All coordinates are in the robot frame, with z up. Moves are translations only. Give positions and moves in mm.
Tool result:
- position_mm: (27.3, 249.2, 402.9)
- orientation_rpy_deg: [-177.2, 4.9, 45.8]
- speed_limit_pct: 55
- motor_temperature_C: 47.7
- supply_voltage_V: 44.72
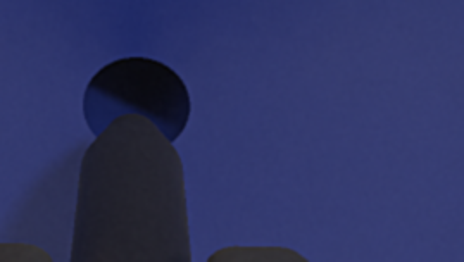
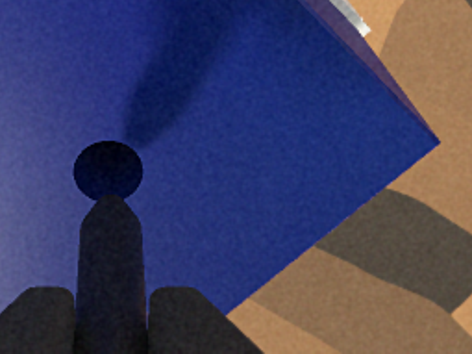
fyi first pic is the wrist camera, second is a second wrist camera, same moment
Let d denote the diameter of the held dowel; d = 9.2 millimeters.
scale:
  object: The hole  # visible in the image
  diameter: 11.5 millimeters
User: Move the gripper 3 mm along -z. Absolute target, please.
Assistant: (27.3, 249.2, 399.9)
